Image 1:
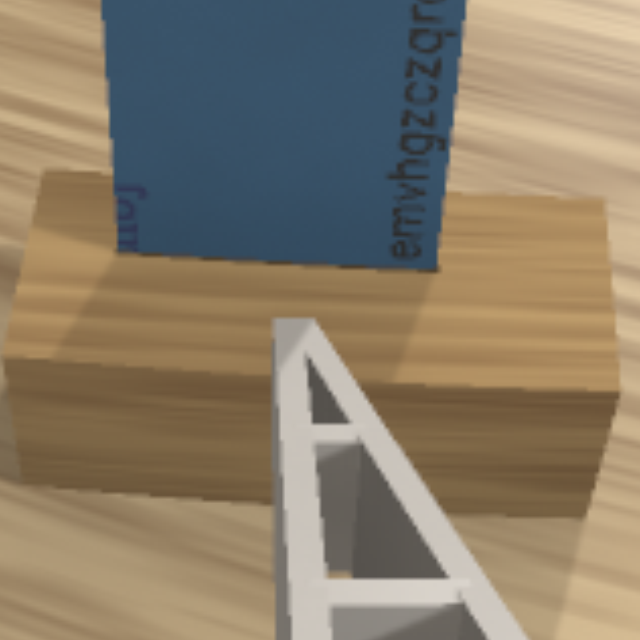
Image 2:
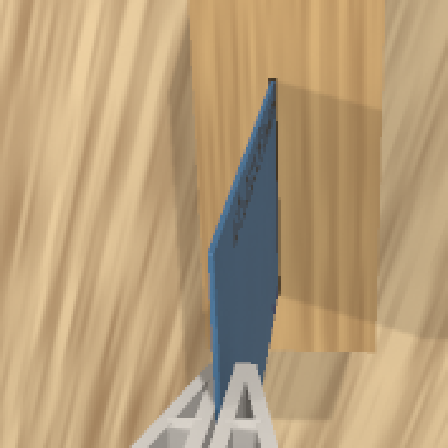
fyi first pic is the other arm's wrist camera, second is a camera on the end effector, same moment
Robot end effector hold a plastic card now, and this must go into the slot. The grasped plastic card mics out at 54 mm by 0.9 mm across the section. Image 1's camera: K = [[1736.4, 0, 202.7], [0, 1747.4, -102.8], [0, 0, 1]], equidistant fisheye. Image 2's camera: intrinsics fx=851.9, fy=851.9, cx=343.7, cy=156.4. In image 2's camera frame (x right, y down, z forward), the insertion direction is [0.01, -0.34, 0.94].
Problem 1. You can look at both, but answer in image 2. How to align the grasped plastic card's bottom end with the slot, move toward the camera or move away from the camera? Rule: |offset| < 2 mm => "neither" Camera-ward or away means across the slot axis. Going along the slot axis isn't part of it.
neither
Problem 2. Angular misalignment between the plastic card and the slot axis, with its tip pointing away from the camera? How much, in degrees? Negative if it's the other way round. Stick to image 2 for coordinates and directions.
0
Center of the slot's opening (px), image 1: (276, 260)
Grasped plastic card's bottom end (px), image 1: (276, 259)
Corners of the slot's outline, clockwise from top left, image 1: (119, 246), (435, 264), (435, 272), (118, 254)
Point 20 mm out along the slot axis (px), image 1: (278, 179)
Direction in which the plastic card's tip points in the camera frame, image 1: [0.01, 0.80, 0.60]
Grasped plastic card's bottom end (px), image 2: (274, 192)
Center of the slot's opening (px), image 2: (274, 192)
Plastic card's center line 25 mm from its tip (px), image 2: (263, 238)
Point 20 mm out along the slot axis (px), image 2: (266, 228)
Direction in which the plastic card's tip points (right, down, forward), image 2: [0.01, -0.34, 0.94]
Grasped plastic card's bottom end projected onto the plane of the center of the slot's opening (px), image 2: (274, 192)
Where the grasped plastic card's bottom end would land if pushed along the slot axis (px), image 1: (276, 260)
